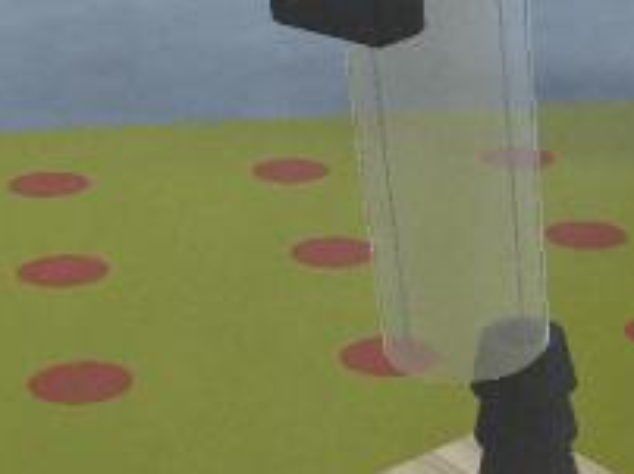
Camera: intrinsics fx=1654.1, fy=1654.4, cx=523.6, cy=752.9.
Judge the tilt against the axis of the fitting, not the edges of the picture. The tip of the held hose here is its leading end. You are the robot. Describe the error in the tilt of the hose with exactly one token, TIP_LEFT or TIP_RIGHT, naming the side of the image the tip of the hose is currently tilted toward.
TIP_RIGHT
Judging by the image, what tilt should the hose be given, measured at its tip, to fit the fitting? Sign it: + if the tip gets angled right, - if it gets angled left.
-2°
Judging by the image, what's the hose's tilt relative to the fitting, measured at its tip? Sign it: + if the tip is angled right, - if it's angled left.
2°
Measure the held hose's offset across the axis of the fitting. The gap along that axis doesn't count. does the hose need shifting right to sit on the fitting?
yes
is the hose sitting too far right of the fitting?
no
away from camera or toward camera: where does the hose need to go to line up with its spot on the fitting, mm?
away from camera, 8.4 mm
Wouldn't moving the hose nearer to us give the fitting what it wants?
No
